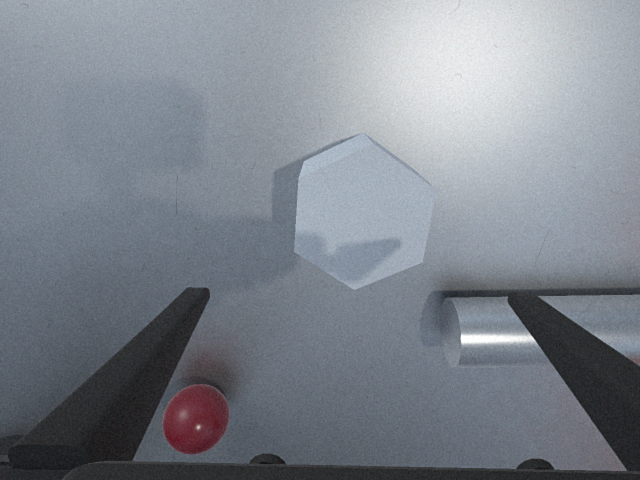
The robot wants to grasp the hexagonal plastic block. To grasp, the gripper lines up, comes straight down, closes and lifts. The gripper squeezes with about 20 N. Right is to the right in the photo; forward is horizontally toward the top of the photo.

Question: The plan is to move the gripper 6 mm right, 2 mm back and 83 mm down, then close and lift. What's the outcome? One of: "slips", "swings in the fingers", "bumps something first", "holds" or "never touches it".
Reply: holds
